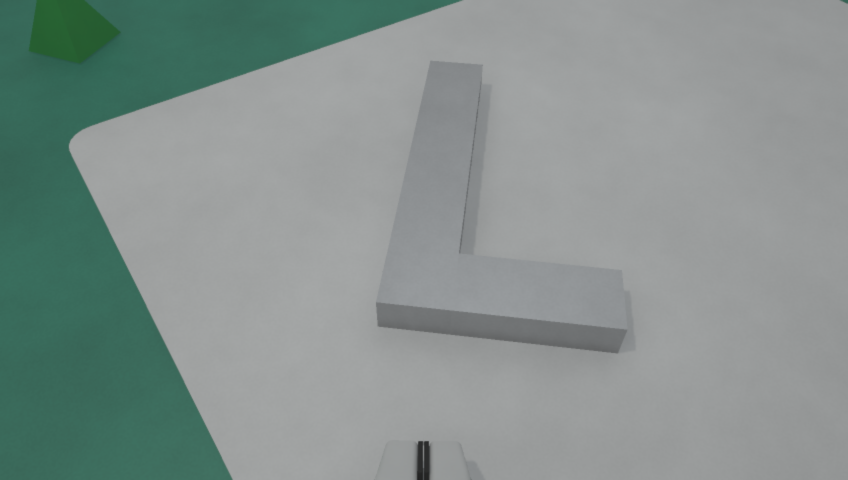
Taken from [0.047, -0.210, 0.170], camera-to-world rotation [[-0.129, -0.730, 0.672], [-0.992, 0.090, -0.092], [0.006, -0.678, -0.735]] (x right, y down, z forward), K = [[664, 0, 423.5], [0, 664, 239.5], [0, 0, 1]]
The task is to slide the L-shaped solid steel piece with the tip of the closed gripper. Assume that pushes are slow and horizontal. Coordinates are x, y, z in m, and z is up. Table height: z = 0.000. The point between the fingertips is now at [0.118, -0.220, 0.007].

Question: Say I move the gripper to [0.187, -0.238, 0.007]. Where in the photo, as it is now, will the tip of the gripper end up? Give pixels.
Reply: [451, 257]

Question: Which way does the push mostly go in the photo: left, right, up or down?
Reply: up

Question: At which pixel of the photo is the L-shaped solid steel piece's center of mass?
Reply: [462, 206]

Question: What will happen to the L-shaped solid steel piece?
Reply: It slides along with almost no turn.

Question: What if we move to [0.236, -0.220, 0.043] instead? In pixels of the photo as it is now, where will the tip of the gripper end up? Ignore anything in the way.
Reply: [378, 82]

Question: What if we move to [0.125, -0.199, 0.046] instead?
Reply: [325, 370]

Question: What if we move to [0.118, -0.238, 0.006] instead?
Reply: [490, 462]
